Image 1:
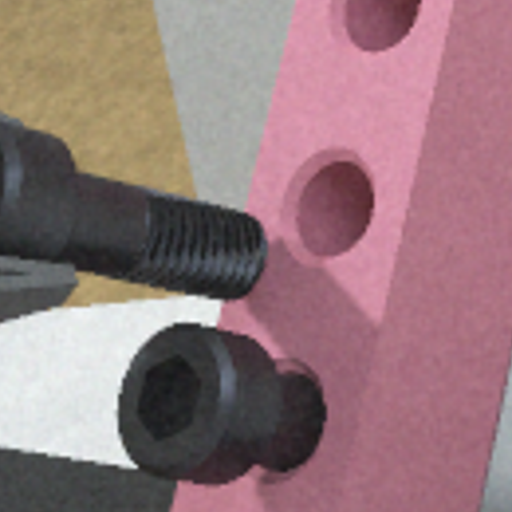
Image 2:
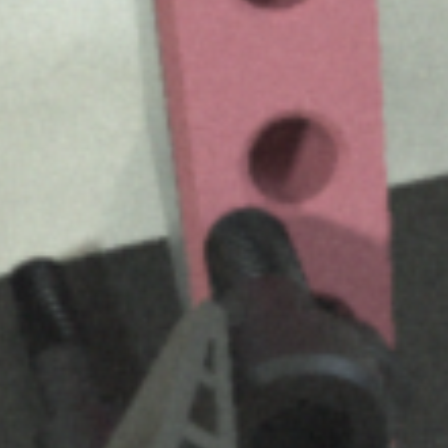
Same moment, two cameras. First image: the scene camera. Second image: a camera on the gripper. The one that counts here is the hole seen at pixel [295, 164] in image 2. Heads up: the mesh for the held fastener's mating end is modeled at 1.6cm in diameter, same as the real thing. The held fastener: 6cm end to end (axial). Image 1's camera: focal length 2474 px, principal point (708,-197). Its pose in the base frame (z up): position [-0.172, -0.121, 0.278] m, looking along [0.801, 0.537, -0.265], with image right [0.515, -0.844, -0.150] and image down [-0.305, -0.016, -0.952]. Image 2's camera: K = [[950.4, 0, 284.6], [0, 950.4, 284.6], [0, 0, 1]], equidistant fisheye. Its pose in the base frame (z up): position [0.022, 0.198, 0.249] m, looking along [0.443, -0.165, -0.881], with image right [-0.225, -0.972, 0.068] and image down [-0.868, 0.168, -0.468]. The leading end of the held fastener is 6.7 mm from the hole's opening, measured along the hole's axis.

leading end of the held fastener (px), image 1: (237,257)
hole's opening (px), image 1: (327,206)
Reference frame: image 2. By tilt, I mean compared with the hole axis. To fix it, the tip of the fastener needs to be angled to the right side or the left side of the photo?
It needs to be angled to the left side.
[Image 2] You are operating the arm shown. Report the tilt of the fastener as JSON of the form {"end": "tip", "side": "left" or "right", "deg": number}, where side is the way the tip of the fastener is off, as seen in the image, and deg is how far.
{"end": "tip", "side": "right", "deg": 4}
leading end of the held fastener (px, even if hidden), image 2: (246,245)
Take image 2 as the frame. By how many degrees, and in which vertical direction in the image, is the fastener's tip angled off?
2° up
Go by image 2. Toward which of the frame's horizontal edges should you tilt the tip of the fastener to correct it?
Toward the bottom edge
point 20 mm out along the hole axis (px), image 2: (323,200)
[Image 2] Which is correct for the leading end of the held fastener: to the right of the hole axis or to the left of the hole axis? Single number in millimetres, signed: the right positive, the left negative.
-10.6
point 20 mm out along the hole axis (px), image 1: (252,182)
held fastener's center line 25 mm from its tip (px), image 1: (128,232)
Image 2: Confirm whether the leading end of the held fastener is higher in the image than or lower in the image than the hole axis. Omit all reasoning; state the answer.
lower
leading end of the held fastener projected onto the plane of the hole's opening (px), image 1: (262,264)
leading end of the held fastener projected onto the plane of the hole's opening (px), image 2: (239,231)
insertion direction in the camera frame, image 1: [0.50, 0.33, 0.80]
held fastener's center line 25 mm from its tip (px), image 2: (264,311)
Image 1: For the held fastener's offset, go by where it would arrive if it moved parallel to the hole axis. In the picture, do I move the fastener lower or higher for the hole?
Move it higher in the picture.
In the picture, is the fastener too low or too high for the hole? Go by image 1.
It's too low in the picture.
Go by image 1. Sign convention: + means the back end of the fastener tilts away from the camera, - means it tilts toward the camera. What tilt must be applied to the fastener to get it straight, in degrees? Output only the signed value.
-4
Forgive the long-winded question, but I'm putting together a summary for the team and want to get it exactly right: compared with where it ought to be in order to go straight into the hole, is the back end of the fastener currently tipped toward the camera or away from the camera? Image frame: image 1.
Away
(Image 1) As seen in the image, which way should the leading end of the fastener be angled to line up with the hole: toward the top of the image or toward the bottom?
bottom
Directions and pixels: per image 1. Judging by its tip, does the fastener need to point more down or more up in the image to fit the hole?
down
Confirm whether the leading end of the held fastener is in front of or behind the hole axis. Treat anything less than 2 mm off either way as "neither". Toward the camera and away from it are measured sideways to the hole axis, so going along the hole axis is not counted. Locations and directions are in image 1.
behind
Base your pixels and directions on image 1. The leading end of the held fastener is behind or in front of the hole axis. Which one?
behind
